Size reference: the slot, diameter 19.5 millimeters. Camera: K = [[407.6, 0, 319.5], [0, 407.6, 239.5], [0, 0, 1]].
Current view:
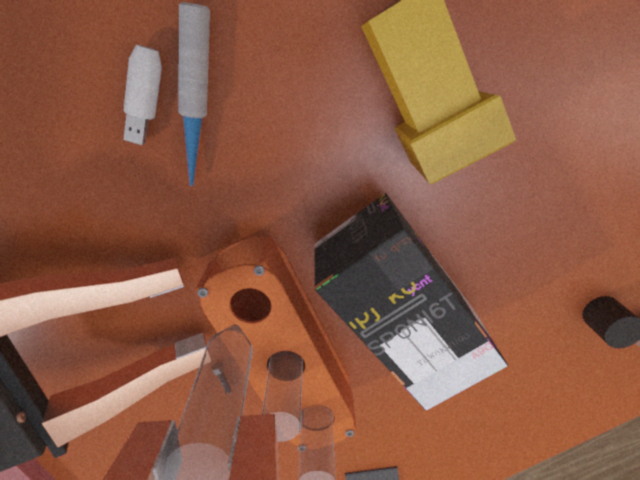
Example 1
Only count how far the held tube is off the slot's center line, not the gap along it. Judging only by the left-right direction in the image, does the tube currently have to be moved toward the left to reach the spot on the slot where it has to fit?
No

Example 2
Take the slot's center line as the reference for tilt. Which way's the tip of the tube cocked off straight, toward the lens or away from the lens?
Away

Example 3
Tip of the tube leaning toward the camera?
No

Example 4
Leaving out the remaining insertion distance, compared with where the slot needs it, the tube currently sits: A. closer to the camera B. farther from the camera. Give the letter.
A

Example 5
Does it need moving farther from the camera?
Yes.

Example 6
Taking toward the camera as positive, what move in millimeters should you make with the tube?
-4.0 mm
